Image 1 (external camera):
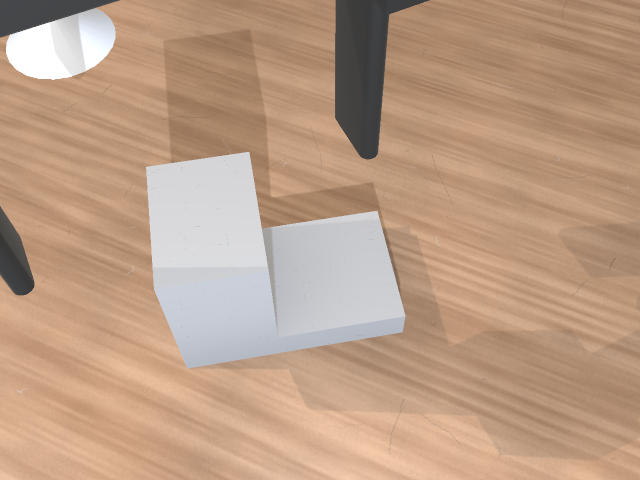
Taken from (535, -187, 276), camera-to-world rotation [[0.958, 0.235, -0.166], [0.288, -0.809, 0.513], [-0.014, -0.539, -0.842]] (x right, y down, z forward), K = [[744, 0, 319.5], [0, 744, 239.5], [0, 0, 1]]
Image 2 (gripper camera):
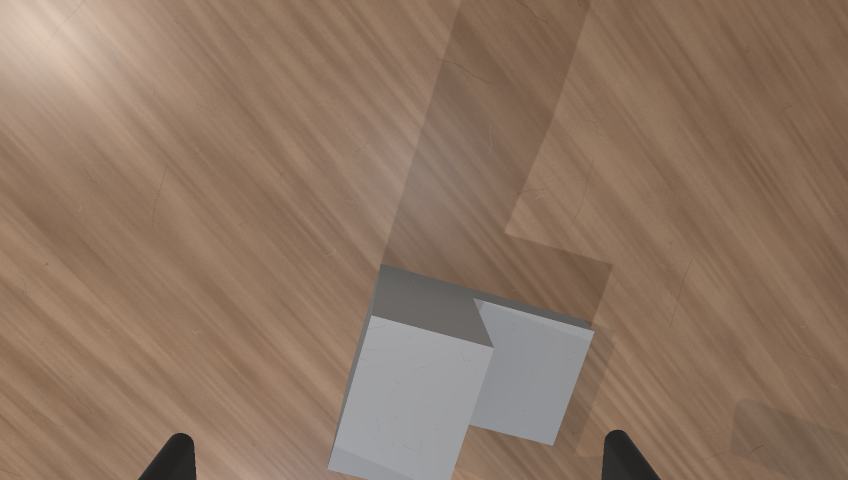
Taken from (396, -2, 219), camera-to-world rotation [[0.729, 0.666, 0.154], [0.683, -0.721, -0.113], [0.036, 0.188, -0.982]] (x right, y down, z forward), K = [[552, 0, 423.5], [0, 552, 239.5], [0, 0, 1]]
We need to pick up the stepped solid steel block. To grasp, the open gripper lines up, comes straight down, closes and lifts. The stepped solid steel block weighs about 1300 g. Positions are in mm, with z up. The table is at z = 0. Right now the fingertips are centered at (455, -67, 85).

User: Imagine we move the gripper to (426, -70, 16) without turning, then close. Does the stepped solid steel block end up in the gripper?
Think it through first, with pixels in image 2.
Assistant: Open fingertips: (199, 321) and (480, 321)
Their height above the table: 16 mm
Way in: clear.
The fingers overlap it by 49 mm from their tips.
Width at the pads: 37 mm
Once gripped, the pads press on it head-on.
Weight: about 1300 g
Center of mass: (434, 365), 16 mm horizontally from the middle of where it's gripped
The pads can hold that.
Answer: Yes.
